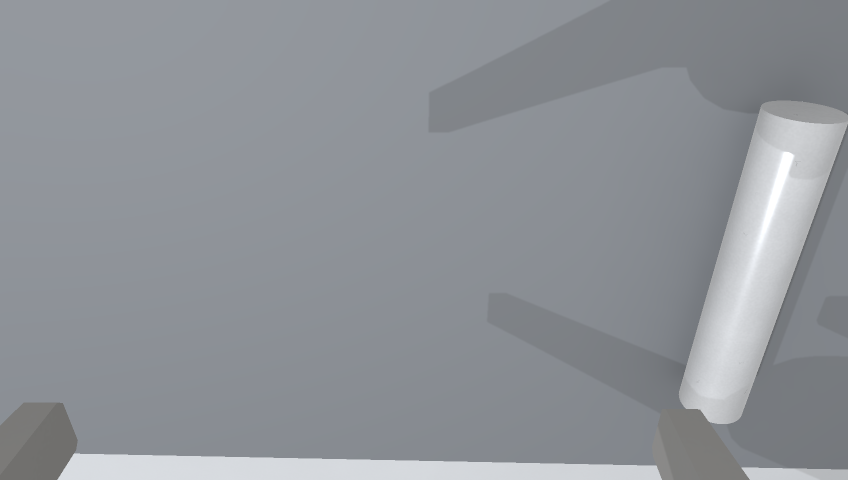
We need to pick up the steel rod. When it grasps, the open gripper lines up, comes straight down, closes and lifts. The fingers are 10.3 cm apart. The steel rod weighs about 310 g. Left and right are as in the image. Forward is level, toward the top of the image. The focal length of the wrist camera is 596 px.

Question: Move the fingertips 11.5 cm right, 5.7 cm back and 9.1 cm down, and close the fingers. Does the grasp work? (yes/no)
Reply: yes

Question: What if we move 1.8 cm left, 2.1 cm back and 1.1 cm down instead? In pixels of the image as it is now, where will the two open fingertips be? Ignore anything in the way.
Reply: [41, 452] and [532, 457]
